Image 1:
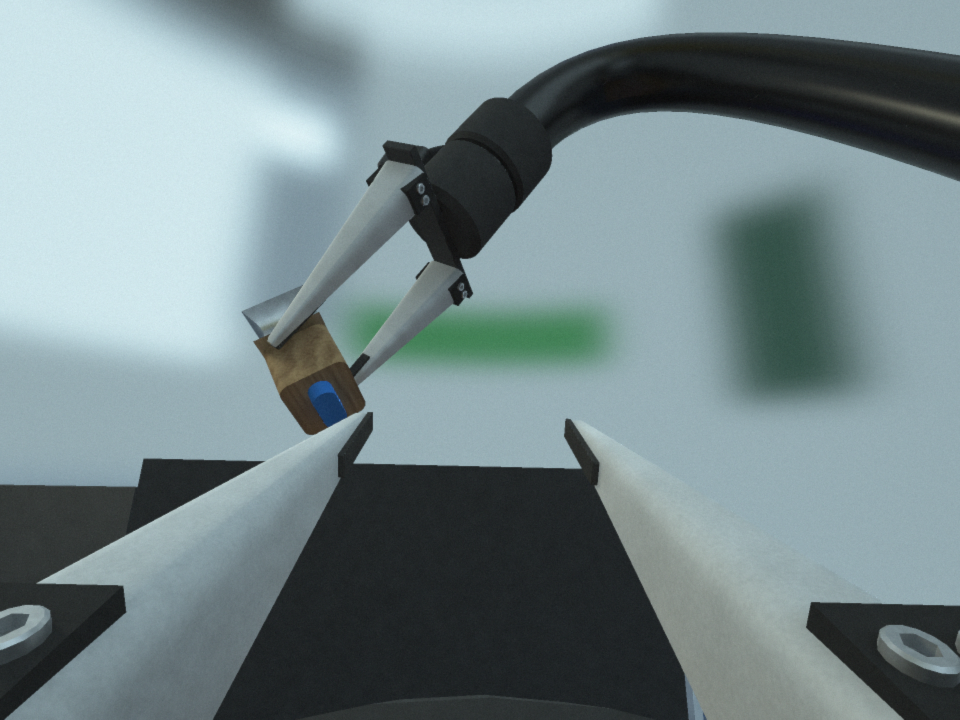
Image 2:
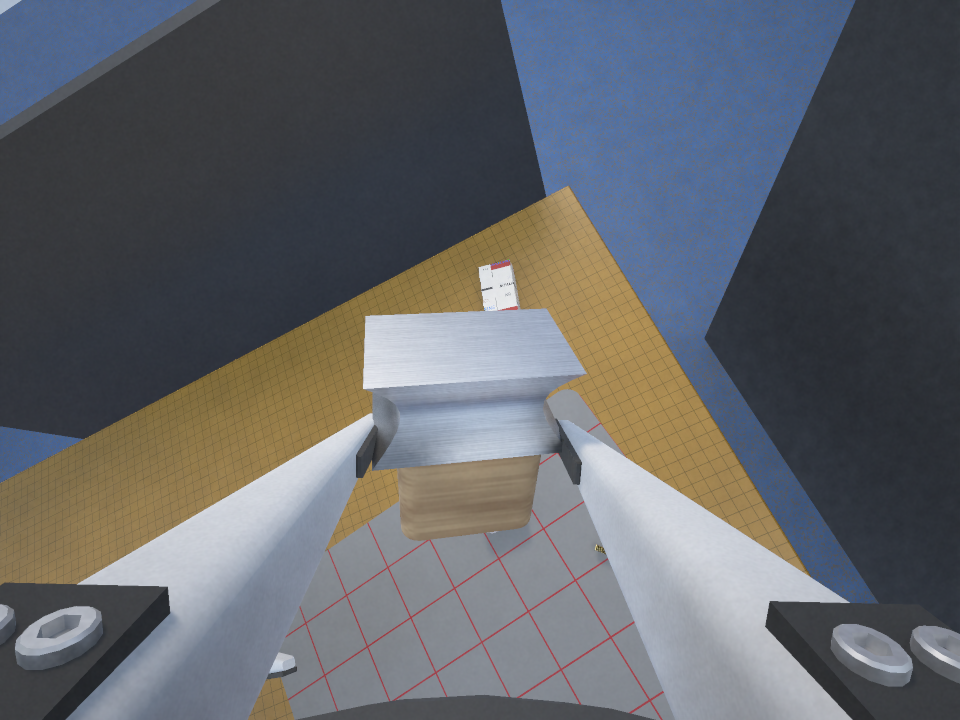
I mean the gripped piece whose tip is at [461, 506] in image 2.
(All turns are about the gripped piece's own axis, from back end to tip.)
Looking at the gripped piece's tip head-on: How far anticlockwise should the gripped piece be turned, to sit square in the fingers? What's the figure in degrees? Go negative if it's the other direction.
10

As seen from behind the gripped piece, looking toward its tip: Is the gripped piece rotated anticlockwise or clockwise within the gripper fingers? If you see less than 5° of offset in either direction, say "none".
anticlockwise
